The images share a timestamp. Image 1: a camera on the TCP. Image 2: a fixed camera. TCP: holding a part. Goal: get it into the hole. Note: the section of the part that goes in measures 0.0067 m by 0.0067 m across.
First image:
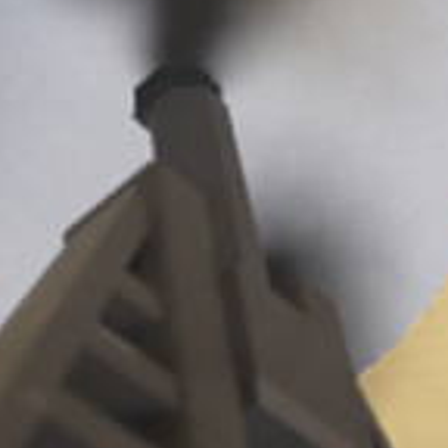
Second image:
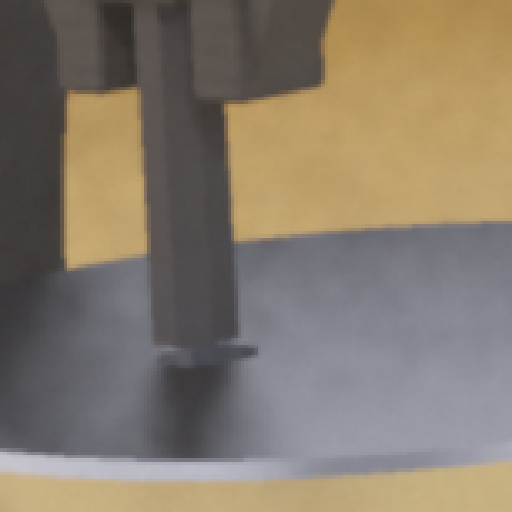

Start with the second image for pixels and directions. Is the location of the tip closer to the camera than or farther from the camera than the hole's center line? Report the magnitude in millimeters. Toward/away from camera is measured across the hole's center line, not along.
1 mm farther
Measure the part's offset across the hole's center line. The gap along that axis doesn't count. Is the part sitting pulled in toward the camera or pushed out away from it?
Pushed out away from the camera, 1 mm.
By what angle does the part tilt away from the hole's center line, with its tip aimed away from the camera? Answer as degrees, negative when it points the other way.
0
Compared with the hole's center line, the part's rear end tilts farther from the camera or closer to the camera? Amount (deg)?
0°
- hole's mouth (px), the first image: (177, 103)
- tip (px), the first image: (188, 119)
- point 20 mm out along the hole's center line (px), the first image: (203, 250)
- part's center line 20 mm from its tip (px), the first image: (216, 270)
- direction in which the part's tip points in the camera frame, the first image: [0.02, -0.60, 0.80]
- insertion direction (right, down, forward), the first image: [0.02, -0.60, 0.80]
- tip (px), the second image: (196, 337)
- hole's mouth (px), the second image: (208, 354)
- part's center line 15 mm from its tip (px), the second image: (185, 143)
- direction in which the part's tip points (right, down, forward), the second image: [0.06, 1.00, -0.05]
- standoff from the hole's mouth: 1 mm
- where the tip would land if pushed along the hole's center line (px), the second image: (197, 353)
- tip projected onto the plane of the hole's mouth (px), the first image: (187, 111)
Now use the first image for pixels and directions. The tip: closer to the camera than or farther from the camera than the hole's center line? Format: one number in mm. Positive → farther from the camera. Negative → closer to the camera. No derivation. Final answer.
1
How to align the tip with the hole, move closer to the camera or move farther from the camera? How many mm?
1 mm closer
